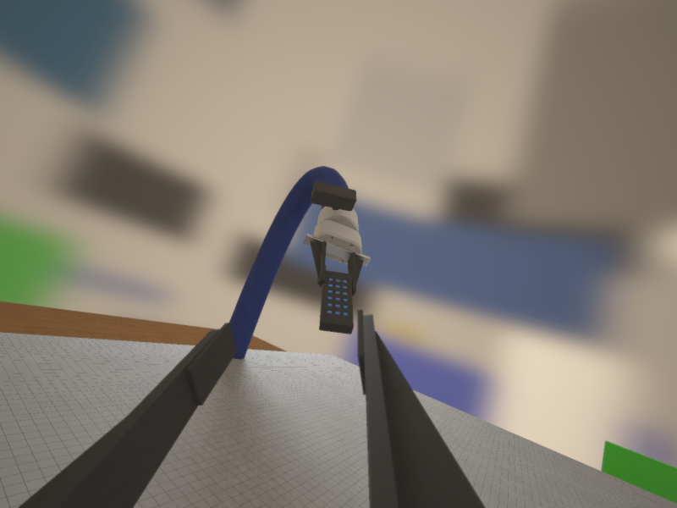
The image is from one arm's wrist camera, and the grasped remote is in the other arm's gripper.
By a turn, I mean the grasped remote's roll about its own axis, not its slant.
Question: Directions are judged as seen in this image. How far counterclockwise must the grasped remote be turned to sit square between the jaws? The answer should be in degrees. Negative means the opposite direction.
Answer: -14
